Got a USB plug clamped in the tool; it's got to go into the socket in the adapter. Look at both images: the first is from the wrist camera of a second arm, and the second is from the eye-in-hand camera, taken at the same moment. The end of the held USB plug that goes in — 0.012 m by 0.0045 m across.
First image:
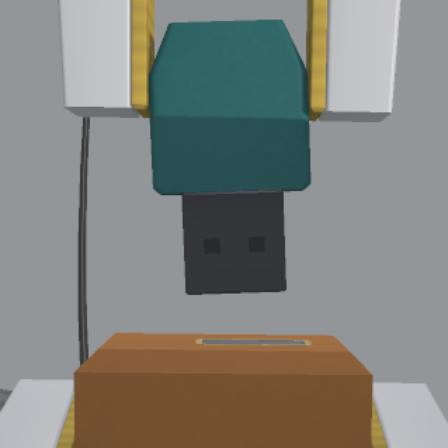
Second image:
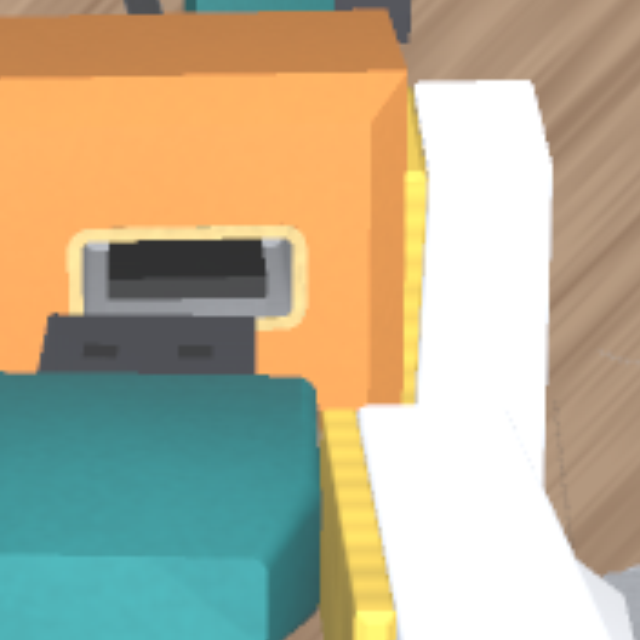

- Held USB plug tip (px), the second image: (152, 349)
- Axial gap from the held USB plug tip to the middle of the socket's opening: 6.3 mm
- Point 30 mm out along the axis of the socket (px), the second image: (200, 501)
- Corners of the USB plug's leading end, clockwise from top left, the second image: (48, 311), (256, 314), (255, 386), (49, 383)
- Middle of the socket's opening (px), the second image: (187, 279)

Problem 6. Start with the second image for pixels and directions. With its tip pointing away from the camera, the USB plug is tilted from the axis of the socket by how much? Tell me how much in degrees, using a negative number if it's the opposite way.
0
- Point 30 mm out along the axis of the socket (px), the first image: (256, 94)

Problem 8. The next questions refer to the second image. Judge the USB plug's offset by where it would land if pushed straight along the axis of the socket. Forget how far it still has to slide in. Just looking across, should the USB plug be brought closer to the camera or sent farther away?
closer

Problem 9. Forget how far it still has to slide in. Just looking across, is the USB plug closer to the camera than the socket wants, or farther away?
farther away

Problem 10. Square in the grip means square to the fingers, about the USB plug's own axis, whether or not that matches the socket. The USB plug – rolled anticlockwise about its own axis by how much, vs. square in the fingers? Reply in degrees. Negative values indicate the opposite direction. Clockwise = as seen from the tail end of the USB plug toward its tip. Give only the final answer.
0
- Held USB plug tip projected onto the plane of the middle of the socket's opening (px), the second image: (151, 308)
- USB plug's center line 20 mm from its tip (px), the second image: (136, 502)
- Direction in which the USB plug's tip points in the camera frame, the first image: [0.03, 0.99, 0.11]
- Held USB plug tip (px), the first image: (236, 292)
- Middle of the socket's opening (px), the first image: (253, 342)
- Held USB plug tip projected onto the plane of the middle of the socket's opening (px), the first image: (235, 343)

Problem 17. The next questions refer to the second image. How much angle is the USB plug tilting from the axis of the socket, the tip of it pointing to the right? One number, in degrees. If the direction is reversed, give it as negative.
+3

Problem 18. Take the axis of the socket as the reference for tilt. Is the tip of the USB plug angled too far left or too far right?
Too far right
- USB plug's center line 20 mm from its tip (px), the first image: (229, 124)
